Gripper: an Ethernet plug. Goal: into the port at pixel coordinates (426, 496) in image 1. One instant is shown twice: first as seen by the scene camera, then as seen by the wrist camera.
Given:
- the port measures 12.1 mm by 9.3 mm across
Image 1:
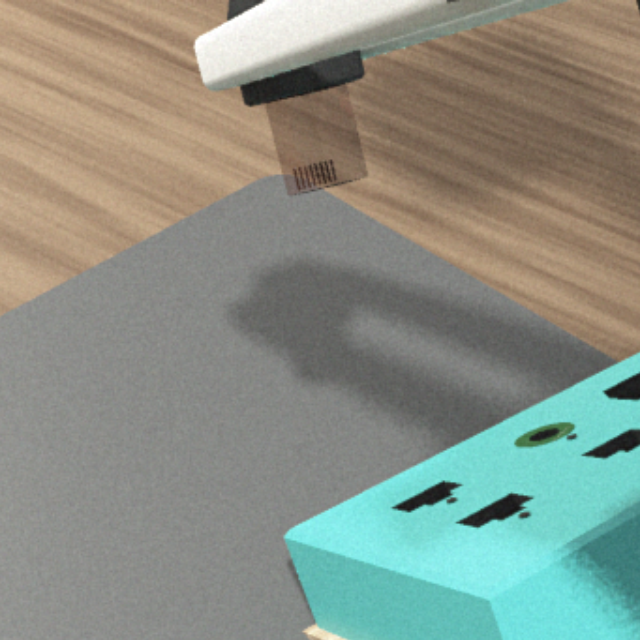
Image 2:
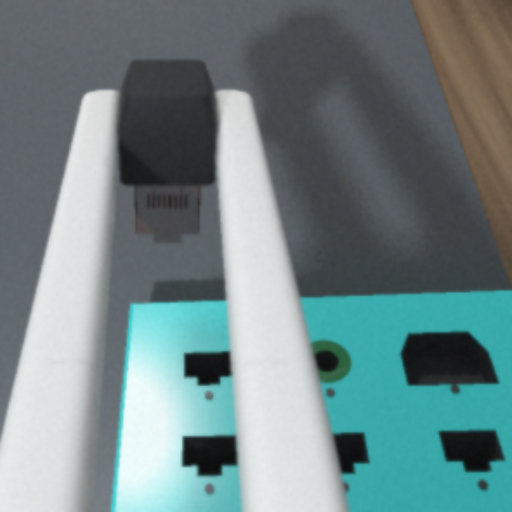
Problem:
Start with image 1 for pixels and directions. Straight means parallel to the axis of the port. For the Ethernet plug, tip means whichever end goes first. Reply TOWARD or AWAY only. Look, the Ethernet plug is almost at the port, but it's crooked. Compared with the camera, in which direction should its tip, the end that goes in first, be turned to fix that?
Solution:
AWAY
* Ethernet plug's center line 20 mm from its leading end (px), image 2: (167, 139)
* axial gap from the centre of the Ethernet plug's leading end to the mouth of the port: 0.058 m
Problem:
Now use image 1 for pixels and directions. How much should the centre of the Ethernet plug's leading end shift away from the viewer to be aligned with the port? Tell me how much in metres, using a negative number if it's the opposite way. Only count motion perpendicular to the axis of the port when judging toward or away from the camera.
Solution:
0.011
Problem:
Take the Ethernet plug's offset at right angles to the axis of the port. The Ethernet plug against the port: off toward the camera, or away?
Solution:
toward the camera
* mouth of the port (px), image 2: (208, 364)
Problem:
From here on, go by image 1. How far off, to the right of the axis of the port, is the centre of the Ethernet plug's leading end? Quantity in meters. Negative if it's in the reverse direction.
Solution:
0.001
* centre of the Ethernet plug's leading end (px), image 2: (167, 222)
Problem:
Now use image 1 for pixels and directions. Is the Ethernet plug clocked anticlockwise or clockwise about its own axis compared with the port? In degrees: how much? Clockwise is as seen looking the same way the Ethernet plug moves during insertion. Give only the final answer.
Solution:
2° anticlockwise
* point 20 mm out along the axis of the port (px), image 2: (202, 310)
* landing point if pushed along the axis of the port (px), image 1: (439, 512)
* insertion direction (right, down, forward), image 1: [0.31, 0.91, 0.26]
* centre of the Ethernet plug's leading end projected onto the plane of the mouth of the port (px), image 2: (192, 402)
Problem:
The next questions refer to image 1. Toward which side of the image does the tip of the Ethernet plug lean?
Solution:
Left
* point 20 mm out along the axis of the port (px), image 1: (391, 393)
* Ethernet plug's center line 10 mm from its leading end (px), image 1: (313, 124)
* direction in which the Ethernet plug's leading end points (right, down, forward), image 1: [0.23, 0.95, 0.22]
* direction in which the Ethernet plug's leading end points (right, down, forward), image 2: [0.00, 0.80, 0.60]
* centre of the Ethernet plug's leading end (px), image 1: (328, 186)
